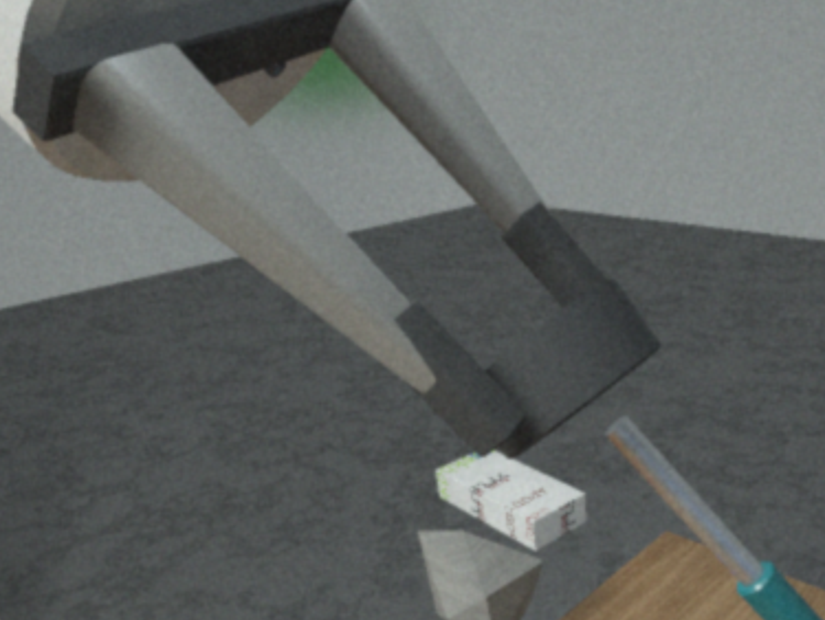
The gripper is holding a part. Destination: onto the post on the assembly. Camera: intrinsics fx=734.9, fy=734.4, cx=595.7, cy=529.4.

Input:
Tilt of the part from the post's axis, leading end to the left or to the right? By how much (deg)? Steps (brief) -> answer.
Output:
Leading end at (585, 404)
10 mm back along its center line: (556, 366)
If it were straight, that would be at (552, 369)
The difference has a component of 5.2 px to the right
At about 4.8 px/mm, that's 5.2 / 4.8 = 1.1 mm
Its tail end leans asin(1.1 / 10) = 6° that way, so its leading end points to the left
Answer: 6 deg left
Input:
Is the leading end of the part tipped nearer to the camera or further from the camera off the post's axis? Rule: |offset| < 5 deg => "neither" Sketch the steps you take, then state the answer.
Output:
If it were straight, the part would be seen about 81° from end-on
It's seen about 89° from end-on
Its tail end leans 89 - 81 = 8° further from the camera, so its leading end points nearer to the camera
Answer: Nearer
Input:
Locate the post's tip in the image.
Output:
(615, 425)
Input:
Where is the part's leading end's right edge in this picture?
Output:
(662, 346)
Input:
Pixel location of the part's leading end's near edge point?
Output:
(587, 405)
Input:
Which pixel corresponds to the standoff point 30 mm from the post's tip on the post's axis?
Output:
(516, 317)
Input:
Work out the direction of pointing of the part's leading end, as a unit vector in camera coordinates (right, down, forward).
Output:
[0.60, 0.79, 0.17]
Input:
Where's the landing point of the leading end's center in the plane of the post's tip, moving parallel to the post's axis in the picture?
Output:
(608, 430)
